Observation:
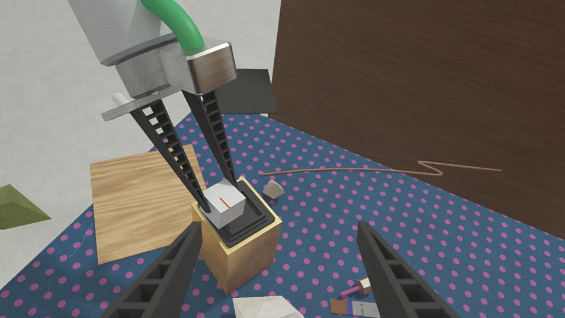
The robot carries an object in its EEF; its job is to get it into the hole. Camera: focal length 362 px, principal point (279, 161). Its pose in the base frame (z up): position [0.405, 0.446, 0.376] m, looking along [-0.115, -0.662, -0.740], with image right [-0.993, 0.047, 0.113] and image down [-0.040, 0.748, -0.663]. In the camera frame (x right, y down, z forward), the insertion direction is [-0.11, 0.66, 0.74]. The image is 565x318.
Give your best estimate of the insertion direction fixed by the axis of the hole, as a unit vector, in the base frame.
[0.00, 0.00, -1.00]
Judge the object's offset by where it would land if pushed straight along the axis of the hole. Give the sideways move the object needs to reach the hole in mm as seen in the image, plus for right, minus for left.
+14.7 mm
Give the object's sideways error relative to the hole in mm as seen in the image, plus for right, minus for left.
-14.7 mm
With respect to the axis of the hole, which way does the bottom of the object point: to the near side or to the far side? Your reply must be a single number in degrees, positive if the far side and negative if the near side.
-3
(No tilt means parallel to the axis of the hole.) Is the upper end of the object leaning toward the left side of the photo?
No
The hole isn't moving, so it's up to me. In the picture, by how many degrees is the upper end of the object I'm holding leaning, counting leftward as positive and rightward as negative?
-5°
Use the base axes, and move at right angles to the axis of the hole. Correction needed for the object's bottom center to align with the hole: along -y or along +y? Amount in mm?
-y, 10.2 mm
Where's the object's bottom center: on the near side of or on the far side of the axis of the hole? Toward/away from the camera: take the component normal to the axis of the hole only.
Near side
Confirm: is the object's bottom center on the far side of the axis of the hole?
No
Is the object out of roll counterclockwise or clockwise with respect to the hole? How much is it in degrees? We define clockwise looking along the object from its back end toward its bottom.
Counterclockwise, 6 degrees
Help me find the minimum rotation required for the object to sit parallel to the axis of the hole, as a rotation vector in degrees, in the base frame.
[-4, 5, 0]
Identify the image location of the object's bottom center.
(221, 211)
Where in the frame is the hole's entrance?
(238, 210)
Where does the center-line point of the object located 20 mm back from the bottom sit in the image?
(223, 196)
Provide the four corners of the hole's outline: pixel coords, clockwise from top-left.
(213, 206), (242, 190), (262, 214), (232, 231)
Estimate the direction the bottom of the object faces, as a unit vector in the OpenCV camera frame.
[-0.19, 0.70, 0.69]
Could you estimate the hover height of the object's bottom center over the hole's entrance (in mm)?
12.9 mm
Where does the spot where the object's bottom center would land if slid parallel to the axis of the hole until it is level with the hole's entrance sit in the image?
(221, 219)
